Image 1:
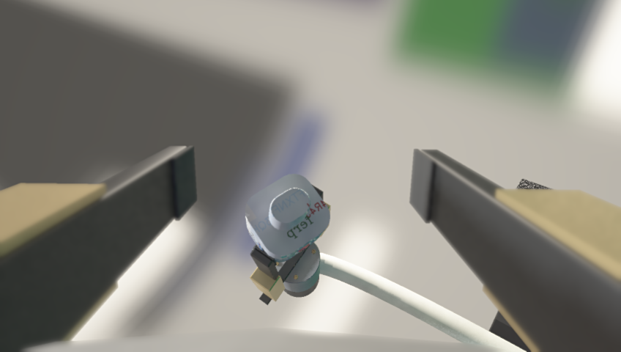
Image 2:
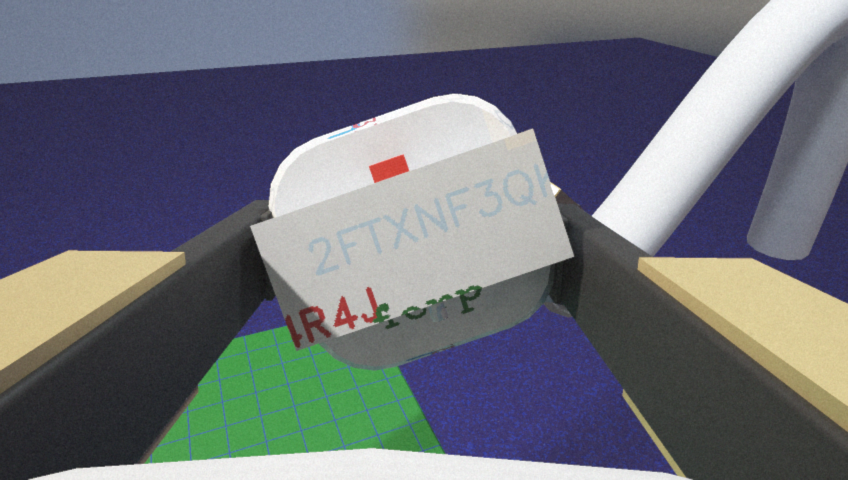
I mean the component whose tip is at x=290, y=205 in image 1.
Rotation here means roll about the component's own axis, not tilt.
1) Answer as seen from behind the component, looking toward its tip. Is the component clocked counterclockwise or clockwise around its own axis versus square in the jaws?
counterclockwise
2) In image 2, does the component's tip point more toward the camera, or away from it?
away
